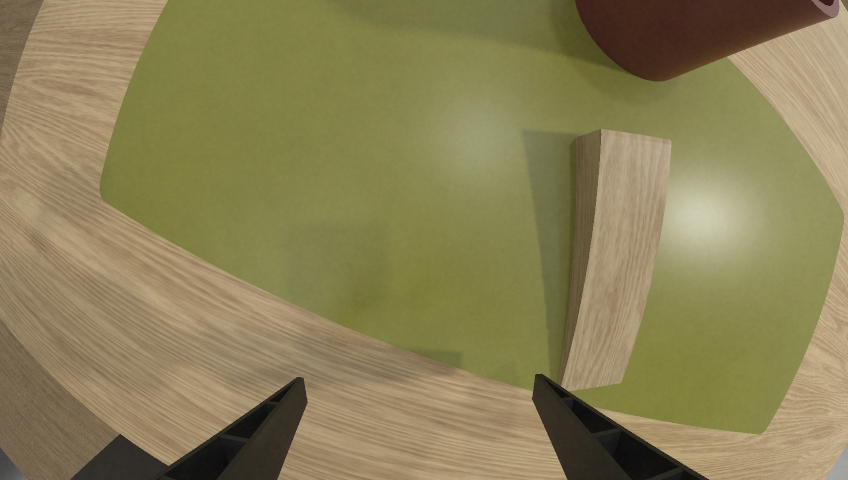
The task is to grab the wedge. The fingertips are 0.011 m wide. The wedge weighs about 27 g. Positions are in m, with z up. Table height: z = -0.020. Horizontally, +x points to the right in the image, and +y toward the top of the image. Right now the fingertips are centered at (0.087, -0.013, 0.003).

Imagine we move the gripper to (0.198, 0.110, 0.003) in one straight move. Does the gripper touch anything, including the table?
No
